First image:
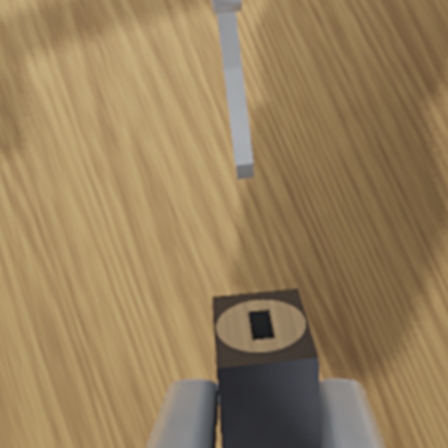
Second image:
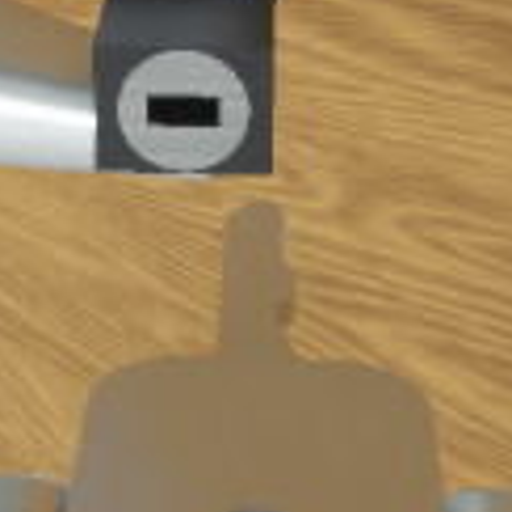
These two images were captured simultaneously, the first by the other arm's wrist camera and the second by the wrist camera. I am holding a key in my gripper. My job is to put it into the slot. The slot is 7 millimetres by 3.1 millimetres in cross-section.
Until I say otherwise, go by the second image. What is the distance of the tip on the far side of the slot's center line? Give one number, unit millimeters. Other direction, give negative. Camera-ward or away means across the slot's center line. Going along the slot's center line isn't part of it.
-1.1
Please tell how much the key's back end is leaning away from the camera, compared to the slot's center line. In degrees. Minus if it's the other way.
-4
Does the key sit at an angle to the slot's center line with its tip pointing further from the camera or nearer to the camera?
Further
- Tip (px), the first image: (244, 176)
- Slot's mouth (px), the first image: (261, 324)
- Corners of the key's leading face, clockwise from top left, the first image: (236, 174), (252, 172), (253, 177), (237, 179)
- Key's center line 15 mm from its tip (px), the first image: (232, 74)
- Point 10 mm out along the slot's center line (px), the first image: (258, 258)
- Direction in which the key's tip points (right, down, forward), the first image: [0.10, 0.97, 0.23]
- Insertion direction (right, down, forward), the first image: [0.04, 0.97, 0.22]
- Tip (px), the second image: (264, 213)
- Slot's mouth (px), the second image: (183, 110)
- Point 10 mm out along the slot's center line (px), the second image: (177, 165)
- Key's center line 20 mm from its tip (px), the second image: (261, 345)
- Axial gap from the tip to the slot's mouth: 18.7 mm
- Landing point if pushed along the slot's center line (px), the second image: (267, 106)
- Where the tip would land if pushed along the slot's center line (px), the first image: (250, 295)
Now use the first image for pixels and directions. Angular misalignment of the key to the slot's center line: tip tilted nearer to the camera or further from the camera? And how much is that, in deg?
0°
